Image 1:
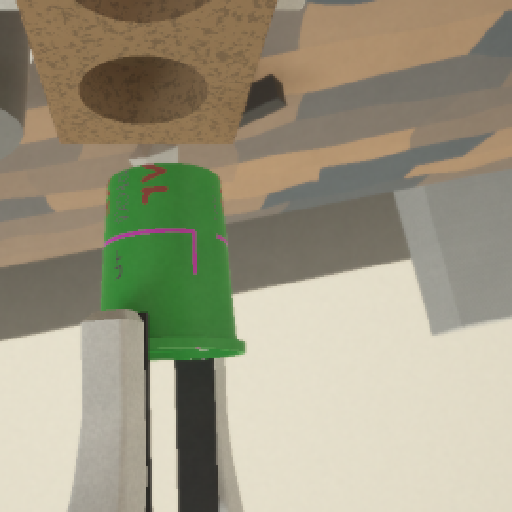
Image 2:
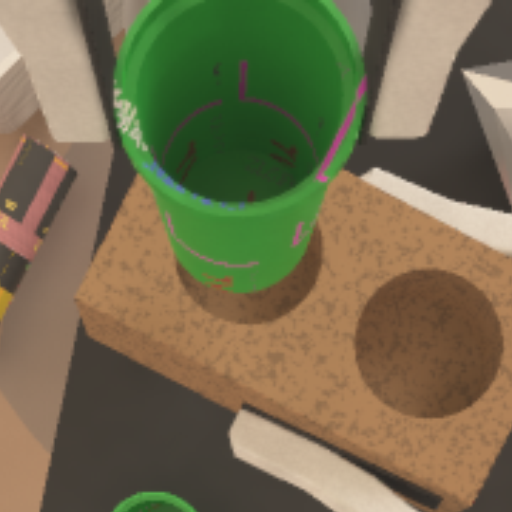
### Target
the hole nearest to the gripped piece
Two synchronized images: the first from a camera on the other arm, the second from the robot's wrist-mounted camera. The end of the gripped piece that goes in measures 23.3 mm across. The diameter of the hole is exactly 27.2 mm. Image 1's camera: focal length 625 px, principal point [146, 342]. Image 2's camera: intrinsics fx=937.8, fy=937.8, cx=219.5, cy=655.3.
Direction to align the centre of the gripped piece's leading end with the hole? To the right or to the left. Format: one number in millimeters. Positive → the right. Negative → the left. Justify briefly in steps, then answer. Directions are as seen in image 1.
Tip at [163, 184], hole at [143, 93]
Gap along the axis ≈ 19.8 mm
Pushed straight in, it lands at [163, 94]
Its miss has a component of 20.3 px to the right
Scale that way ≈ 4.75 px/mm
Offset = 20.3 / 4.75 = 4.3 mm
Final answer: -4.3
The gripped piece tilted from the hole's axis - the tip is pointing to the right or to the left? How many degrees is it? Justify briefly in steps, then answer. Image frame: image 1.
Tip at [163, 184]
30 mm back along its center line: [167, 328]
If it were straight, that would be at [164, 328]
The difference has a component of 2.8 px to the right
At about 4.98 px/mm, that's 2.8 / 4.98 = 0.6 mm
Its tail end leans asin(0.6 / 30) = 1° that way, so its tip points to the left
Final answer: Left, 1 degree
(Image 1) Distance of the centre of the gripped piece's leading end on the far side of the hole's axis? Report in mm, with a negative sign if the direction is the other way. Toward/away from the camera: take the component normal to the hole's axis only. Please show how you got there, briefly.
Image 1: tip at [163, 184], hole at [143, 93]
Image 2: tip at [239, 219], hole at [248, 249]
Let g be the gap along the axis, d the offset away from image 1's camera, and s the offset to the right in image 1
s ≈ 4.3 mm
In image 1 it looks 17.5 mm out along the axis: 0.87 g + 0.49 d - 0.01 s = 17.5
In image 2 it looks -1.9 mm across the axis (right is positive): -0.94 d - 0.35 s = -1.9
Solving: g = 19.9 mm, d = 0.4 mm
Final answer: 0.4
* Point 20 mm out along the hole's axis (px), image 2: [254, 196]
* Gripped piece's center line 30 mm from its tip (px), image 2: [239, 114]
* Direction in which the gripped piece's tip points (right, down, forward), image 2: [0.02, -0.02, 1.00]
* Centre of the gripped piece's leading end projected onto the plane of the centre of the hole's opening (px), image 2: [235, 269]
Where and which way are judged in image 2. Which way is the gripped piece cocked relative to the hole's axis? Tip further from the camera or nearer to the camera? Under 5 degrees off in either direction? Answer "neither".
neither
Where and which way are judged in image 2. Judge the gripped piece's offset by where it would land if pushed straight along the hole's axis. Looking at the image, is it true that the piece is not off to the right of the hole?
Yes
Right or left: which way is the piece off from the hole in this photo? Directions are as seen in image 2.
It's off to the left.
